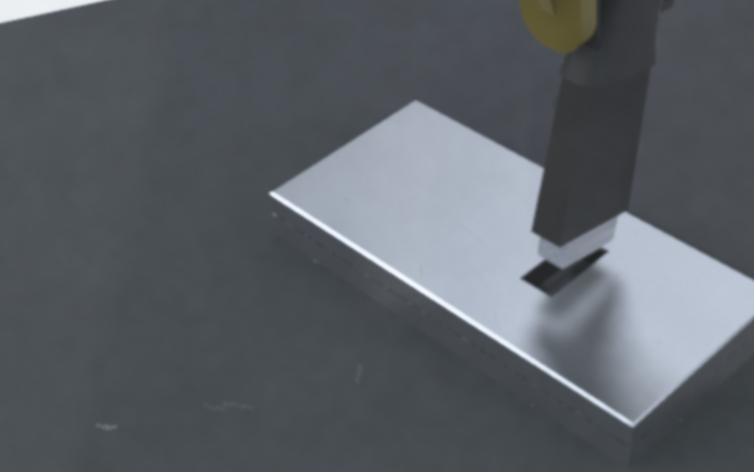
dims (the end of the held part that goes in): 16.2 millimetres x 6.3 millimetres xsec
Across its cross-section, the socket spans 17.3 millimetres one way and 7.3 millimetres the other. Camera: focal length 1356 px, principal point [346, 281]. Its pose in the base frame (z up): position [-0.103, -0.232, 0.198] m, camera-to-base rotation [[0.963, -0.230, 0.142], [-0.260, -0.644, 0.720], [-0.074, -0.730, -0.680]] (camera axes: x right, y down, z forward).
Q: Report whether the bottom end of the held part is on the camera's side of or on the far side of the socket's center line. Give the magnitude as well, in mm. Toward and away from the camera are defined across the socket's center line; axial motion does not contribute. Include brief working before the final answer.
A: Leading end at [575, 248], socket at [564, 264]
Gap along the axis ≈ 5.5 mm
Pushed straight in, it lands at [574, 269]
Its miss has a component of 3.8 px towards the camera
Scale that way ≈ 3.37 px/mm
Offset = 3.8 / 3.37 = 1.1 mm
So: 1.1 mm to the camera's side
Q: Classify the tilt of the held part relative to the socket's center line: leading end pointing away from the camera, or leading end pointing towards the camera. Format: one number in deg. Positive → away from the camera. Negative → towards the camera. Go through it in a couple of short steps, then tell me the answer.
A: Leading end at [575, 248]
30 mm back along its center line: [599, 113]
If it were straight, that would be at [581, 125]
The difference has a component of 15.4 px away from the camera
At about 3.25 px/mm, that's 15.4 / 3.25 = 4.7 mm
Its top leans asin(4.7 / 30) = 9° that way, so its leading end points towards the camera
So: -9
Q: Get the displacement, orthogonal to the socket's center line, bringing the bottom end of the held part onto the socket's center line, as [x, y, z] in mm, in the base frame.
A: [-1.3, 1.8, 0.0]
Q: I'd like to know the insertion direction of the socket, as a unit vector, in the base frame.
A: [0.00, 0.00, -1.00]
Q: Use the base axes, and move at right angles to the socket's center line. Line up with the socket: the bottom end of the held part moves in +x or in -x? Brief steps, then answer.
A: Move right ≈ -1.9 mm, along [0.91, -0.40, 0.00]
Move away from the camera ≈ 1.1 mm, along [0.40, 0.91, 0.00]
x: -1.9 × 0.91 + 1.1 × 0.4 = -1.3 mm
So: -x
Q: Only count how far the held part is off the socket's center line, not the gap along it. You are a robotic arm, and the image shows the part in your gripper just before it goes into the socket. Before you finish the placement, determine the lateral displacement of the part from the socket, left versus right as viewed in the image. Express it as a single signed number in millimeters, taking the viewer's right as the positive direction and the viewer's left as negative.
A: +1.9 mm
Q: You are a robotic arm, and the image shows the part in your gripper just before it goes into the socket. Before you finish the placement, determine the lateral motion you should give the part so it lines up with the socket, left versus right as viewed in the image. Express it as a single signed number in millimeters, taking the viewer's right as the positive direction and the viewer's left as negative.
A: -1.9 mm
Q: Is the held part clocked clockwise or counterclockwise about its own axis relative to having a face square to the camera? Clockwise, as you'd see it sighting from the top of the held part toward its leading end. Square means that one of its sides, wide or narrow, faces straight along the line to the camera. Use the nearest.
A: Clockwise
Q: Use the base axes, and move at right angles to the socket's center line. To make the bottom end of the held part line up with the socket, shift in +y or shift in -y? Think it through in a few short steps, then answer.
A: Move right ≈ -1.9 mm, along [0.91, -0.40, 0.00]
Move away from the camera ≈ 1.1 mm, along [0.40, 0.91, 0.00]
y: -1.9 × -0.4 + 1.1 × 0.91 = 1.8 mm
So: +y
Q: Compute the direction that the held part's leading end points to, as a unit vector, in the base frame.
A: [-0.16, -0.10, -0.98]
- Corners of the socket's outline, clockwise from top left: [522, 278], [578, 235], [606, 251], [550, 295]
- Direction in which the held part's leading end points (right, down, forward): [-0.05, 0.82, 0.57]
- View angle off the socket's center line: 48 deg
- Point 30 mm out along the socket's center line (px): [570, 145]
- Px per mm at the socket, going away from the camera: 3.4
